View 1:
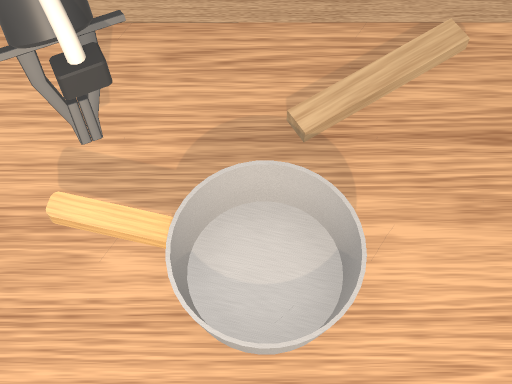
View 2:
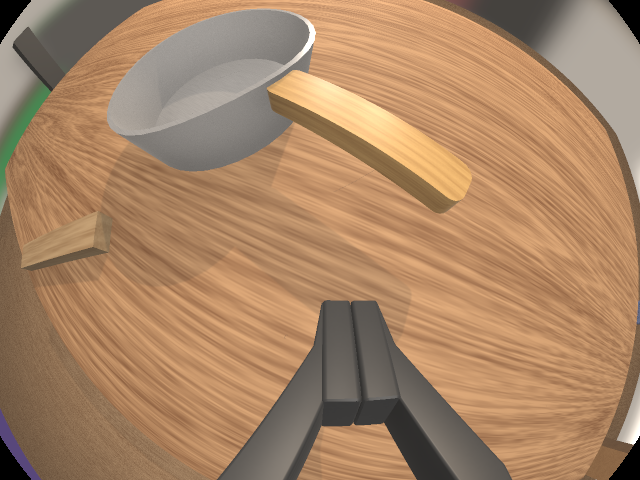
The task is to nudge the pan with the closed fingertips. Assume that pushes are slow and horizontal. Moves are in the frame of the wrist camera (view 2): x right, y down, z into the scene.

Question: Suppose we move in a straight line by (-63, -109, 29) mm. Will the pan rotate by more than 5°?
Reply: No.

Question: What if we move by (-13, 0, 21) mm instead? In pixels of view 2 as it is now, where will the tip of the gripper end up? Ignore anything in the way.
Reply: (313, 303)

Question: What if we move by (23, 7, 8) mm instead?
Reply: (400, 326)
